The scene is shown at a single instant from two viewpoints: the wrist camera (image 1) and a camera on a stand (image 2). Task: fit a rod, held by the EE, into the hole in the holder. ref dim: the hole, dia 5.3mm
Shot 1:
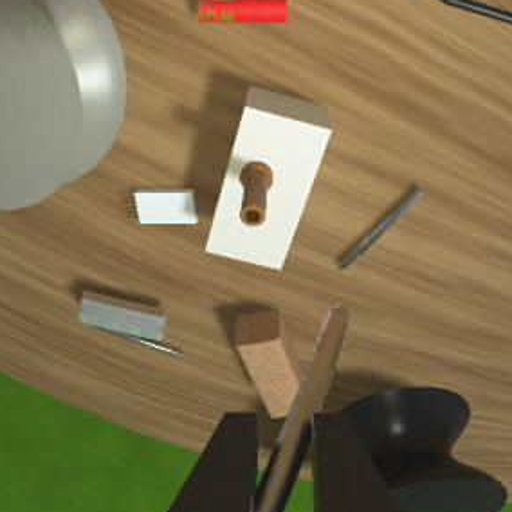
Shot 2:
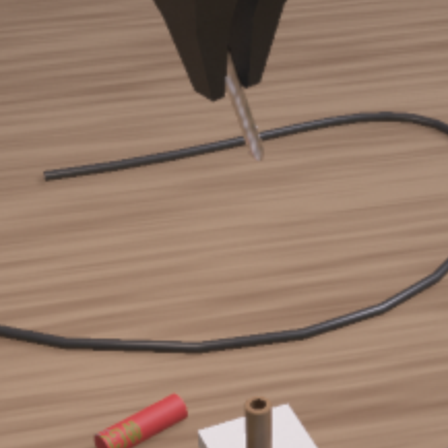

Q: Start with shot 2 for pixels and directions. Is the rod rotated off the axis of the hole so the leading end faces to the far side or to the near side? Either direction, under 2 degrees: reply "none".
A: far side

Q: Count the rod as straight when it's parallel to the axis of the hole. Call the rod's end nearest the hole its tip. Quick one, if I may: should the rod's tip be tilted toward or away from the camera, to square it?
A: Toward

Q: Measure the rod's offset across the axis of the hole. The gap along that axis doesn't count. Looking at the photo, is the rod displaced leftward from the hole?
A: No

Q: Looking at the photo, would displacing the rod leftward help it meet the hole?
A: Yes

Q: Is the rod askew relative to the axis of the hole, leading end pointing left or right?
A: right

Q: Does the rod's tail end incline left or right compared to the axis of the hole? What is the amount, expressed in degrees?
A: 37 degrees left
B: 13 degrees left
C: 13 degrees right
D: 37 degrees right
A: B

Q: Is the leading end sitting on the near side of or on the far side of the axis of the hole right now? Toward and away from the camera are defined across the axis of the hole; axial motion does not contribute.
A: far side

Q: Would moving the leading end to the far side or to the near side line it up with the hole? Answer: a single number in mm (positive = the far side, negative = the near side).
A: -32
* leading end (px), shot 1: (341, 308)
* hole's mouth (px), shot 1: (252, 216)
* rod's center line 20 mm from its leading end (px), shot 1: (314, 384)
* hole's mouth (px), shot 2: (258, 404)
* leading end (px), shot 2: (259, 158)
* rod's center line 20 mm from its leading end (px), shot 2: (242, 109)
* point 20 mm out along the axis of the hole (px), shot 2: (256, 355)
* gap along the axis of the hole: 71 mm
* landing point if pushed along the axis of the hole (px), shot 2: (263, 340)
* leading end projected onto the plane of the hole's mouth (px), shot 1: (319, 152)

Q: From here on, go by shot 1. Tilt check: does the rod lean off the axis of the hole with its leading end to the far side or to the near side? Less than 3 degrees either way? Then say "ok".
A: ok

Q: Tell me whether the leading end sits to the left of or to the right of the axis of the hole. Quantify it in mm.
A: 22 mm right

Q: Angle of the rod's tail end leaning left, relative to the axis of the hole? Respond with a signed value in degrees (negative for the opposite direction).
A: +18
